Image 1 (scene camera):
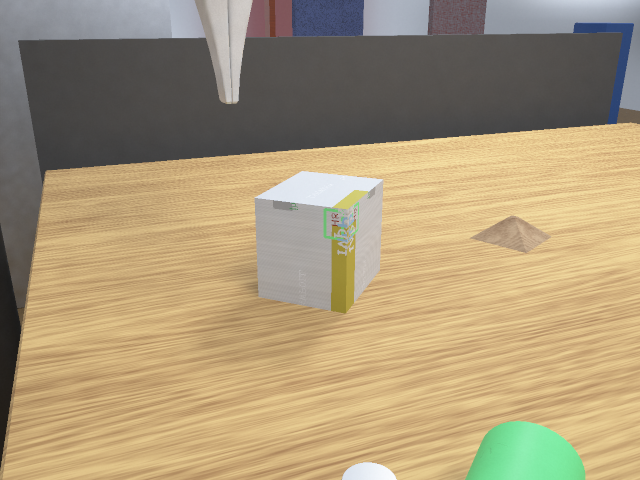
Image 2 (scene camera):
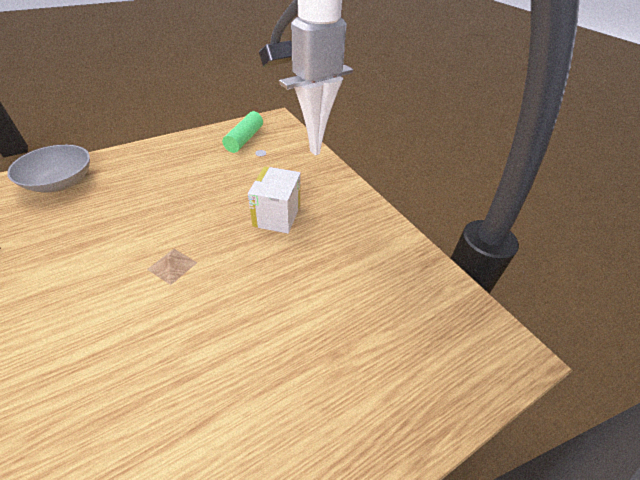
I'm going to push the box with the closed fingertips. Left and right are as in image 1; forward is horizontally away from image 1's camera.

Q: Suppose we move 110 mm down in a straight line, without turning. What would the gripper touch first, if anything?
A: Nothing
